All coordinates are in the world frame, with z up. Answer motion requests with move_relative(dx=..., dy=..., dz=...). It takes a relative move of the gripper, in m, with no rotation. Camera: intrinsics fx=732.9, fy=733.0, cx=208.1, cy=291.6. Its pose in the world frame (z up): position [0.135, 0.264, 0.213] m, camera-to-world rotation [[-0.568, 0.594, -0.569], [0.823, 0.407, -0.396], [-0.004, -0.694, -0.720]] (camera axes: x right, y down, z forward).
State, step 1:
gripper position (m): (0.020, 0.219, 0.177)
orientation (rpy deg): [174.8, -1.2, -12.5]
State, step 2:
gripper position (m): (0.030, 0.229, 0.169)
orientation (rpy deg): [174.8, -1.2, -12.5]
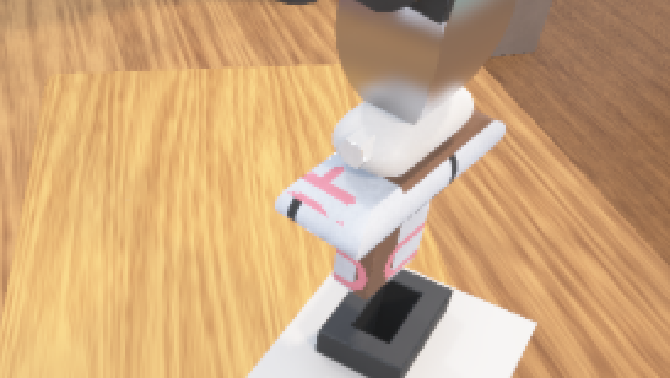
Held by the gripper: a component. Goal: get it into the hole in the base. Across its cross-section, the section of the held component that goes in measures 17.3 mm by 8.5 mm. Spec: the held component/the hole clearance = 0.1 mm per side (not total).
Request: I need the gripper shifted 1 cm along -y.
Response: move_relative(dx=0.000, dy=-0.010, dz=0.000)
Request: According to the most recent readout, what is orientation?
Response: [174.8, -1.2, -12.5]
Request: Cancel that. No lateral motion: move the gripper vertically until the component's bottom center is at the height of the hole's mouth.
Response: move_relative(dx=0.000, dy=0.000, dz=-0.012)
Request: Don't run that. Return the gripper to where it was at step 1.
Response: move_relative(dx=-0.010, dy=-0.010, dz=0.008)
